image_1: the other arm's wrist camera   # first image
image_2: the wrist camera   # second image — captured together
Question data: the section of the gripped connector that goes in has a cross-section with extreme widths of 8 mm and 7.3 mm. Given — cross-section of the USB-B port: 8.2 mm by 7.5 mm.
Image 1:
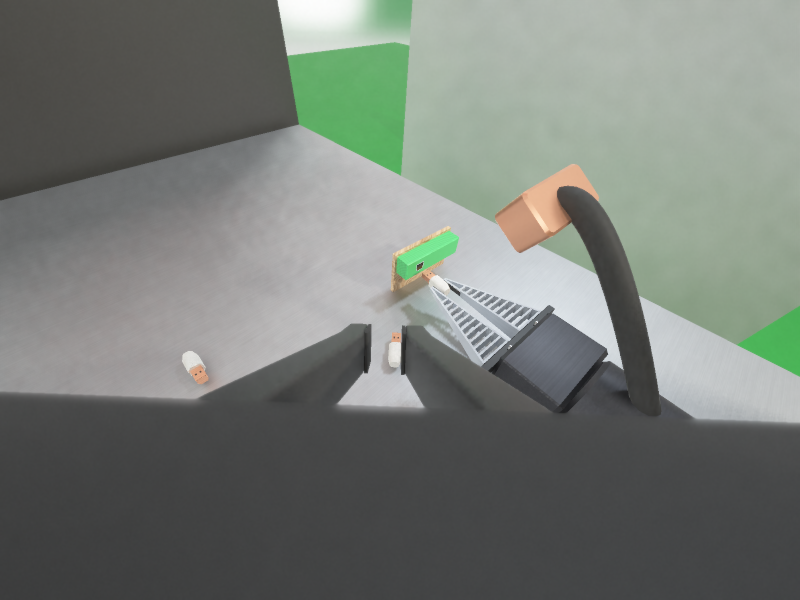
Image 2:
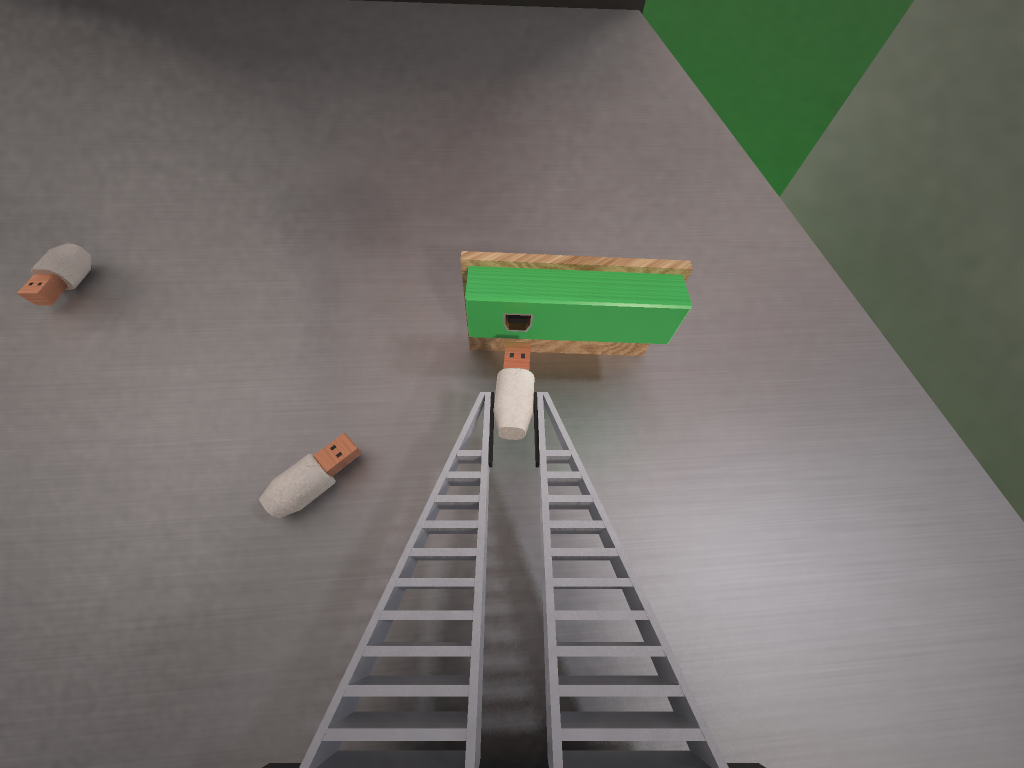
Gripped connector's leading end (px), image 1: (424, 273)
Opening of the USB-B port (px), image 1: (419, 266)
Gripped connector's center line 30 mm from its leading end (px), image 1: (446, 292)
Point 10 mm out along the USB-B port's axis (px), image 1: (427, 272)
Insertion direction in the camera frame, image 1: [-0.64, -0.60, 0.49]
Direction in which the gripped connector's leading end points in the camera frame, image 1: [-0.59, -0.62, 0.51]
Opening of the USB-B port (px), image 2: (517, 322)
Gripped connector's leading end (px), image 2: (518, 348)
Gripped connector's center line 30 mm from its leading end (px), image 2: (511, 431)
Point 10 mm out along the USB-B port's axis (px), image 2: (517, 346)
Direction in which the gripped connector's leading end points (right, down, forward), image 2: [0.07, -0.84, 0.53]
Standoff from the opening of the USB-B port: 7 mm
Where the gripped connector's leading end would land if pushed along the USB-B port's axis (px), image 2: (518, 331)
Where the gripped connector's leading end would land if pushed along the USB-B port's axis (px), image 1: (419, 269)
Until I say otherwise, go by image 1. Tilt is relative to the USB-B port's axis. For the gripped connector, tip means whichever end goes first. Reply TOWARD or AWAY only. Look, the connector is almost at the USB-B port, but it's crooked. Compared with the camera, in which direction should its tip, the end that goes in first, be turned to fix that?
TOWARD
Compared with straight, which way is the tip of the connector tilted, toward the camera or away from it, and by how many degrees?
Away from the camera, 2°
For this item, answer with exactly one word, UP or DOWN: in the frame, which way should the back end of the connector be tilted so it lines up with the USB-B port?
UP
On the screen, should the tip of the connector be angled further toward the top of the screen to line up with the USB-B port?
No
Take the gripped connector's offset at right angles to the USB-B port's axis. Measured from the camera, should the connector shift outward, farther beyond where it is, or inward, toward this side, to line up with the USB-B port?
Inward
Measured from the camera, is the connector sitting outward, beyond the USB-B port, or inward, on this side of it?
Outward
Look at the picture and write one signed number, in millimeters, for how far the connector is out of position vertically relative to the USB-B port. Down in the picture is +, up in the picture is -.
+3 mm
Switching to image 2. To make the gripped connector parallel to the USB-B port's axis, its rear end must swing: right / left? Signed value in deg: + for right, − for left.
+3
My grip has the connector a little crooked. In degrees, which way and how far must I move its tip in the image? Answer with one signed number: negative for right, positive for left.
3°
